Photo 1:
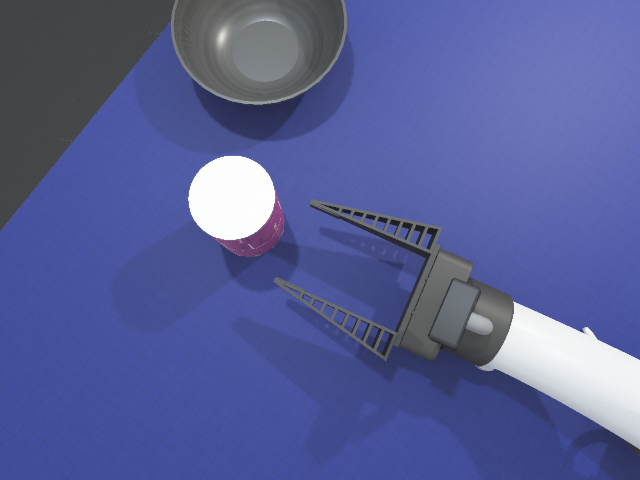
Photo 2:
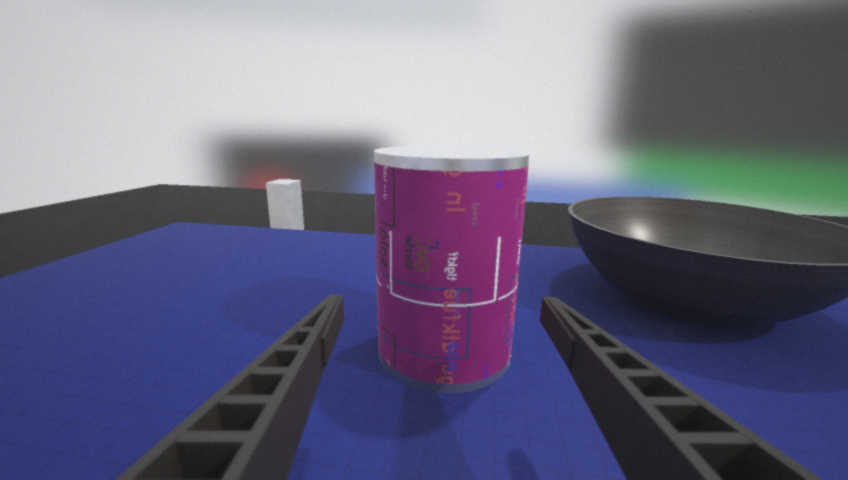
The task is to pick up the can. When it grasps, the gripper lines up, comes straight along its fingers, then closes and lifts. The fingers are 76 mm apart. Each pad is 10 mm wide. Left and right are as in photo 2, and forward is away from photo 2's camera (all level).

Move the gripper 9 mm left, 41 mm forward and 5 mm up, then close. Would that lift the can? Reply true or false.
false

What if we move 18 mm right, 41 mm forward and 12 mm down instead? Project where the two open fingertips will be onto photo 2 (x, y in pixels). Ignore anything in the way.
(397, 291) and (549, 292)

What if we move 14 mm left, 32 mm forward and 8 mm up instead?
(326, 259) and (492, 261)

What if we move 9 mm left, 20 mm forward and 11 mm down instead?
(333, 308) and (504, 309)
